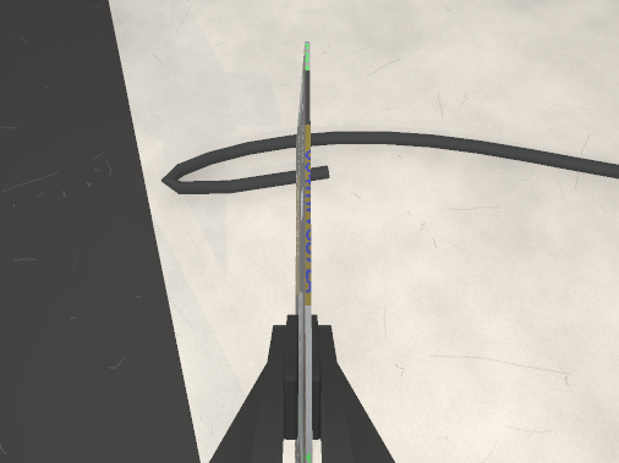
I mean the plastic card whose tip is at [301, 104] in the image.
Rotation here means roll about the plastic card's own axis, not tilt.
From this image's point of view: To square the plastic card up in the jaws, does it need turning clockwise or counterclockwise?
counterclockwise

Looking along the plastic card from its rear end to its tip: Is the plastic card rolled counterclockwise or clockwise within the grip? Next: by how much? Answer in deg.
clockwise, 2.5°

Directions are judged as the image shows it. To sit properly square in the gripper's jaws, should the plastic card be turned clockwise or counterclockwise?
counterclockwise

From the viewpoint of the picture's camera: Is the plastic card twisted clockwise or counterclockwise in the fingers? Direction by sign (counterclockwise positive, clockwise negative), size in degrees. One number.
-2.5
